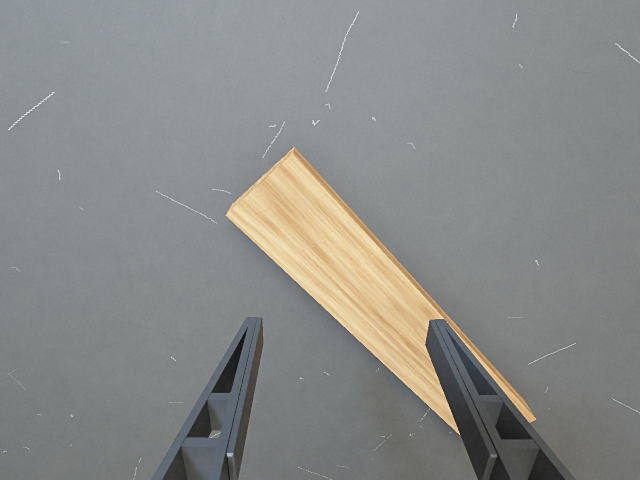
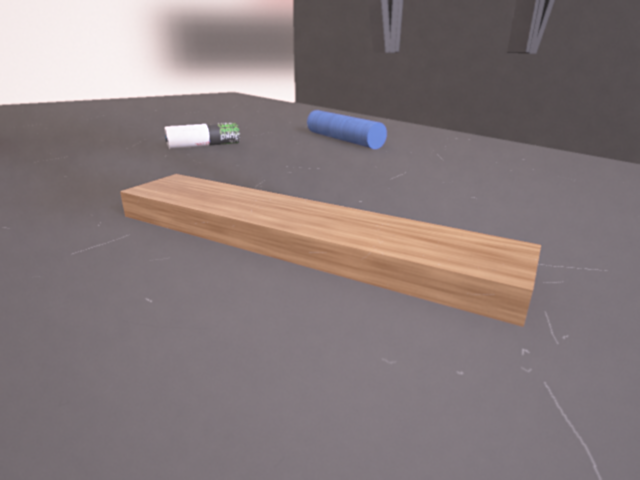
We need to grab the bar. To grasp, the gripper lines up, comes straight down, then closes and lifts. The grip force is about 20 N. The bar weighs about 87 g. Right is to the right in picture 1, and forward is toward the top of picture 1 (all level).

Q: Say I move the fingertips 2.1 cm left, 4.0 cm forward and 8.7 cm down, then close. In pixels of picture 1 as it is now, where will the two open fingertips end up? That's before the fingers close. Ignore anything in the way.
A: (235, 139) and (340, 141)

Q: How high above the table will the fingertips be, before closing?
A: 0.4 cm

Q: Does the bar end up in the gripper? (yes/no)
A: no

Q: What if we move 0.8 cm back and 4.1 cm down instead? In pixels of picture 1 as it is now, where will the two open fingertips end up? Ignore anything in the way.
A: (277, 280) and (397, 282)

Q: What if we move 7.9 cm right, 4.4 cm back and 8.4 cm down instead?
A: (432, 296) and (520, 297)

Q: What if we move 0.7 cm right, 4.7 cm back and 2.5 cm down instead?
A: (296, 384) and (414, 385)

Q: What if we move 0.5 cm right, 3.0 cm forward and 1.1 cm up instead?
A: (270, 253) and (475, 256)

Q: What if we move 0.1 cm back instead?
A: (263, 333) and (426, 334)

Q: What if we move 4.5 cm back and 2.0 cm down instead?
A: (276, 392) and (399, 393)
